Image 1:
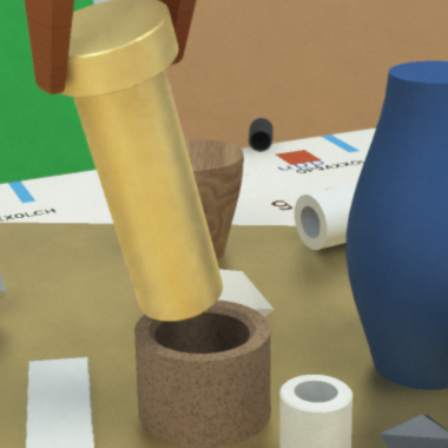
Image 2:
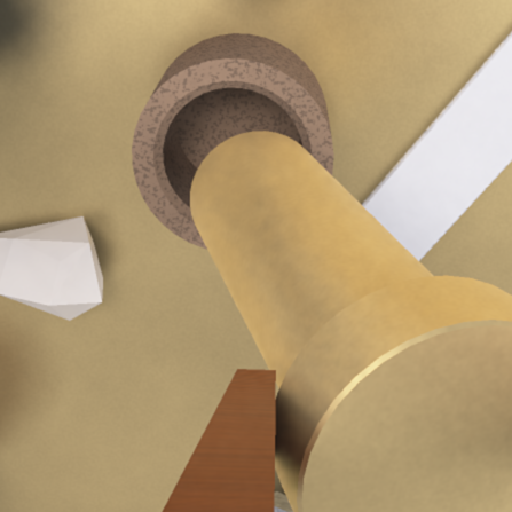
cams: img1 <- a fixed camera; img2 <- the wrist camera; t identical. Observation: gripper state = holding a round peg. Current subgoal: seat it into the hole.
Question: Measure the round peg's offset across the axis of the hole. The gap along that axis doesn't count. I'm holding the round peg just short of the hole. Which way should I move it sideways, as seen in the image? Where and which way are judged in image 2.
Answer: Left.

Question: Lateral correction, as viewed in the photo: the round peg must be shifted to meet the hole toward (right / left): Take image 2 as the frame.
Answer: Left

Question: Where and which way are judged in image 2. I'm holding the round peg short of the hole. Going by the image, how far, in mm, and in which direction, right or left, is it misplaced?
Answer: 6 mm, right

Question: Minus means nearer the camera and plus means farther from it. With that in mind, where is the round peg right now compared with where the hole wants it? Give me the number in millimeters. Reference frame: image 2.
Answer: +3 mm

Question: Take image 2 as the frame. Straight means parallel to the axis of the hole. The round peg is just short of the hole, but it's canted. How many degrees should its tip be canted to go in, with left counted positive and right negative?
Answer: -15.7°

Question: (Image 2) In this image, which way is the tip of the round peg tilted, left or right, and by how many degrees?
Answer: Left, 15.7 degrees
